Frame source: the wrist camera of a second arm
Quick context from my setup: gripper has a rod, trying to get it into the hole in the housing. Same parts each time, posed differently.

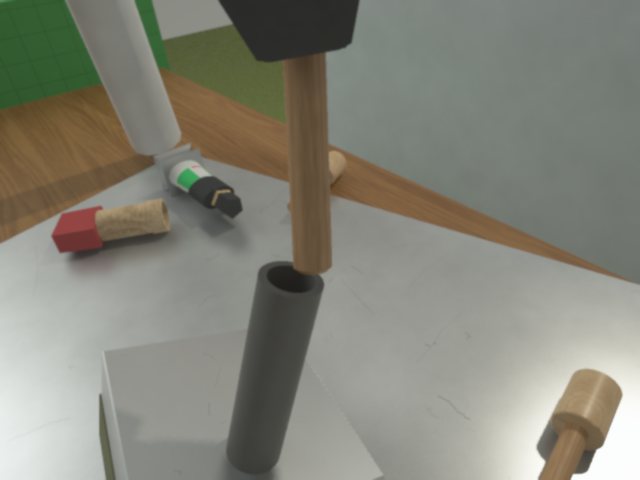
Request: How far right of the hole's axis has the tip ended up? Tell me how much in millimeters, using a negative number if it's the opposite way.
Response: 5

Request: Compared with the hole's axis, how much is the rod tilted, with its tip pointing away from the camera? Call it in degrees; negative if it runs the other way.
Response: -12
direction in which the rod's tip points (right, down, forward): [0.03, 0.97, 0.24]

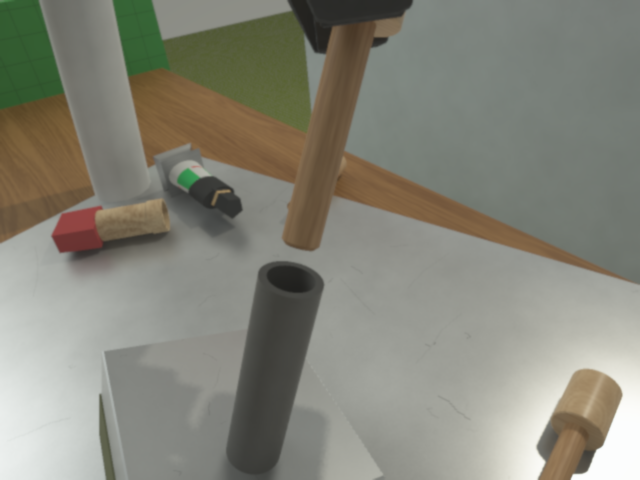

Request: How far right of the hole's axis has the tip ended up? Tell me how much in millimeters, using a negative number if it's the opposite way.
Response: 0

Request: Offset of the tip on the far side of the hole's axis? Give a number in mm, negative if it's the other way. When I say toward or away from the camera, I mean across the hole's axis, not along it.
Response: 2

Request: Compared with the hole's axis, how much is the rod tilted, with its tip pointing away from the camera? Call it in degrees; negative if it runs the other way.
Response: -17
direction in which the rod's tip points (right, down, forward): [-0.25, 0.96, 0.16]

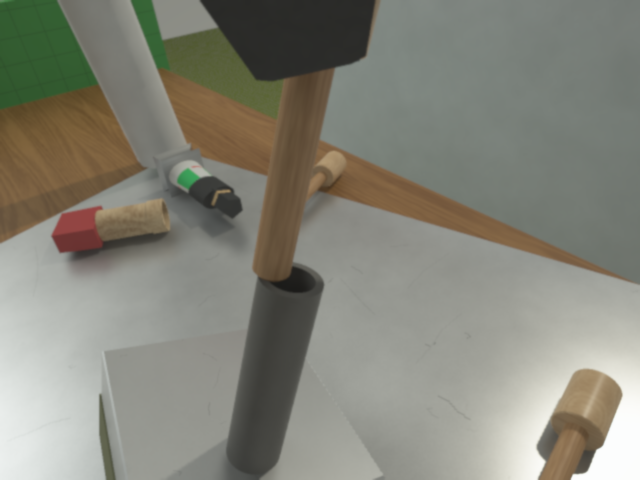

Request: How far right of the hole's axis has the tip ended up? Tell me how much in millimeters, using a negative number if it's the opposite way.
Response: -5

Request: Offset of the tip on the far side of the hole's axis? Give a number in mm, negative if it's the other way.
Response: 0

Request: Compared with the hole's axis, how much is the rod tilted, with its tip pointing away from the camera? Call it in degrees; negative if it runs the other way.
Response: 2
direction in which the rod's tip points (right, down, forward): [-0.21, 0.86, 0.47]
